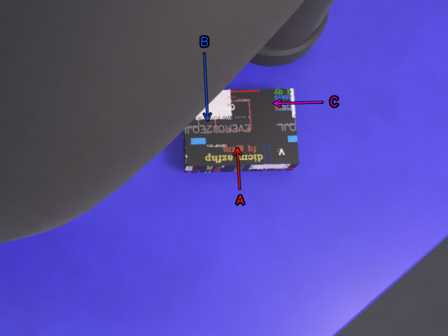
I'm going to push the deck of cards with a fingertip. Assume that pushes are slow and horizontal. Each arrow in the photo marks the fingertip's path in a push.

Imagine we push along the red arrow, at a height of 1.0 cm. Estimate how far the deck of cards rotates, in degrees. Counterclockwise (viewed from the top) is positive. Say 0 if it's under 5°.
0
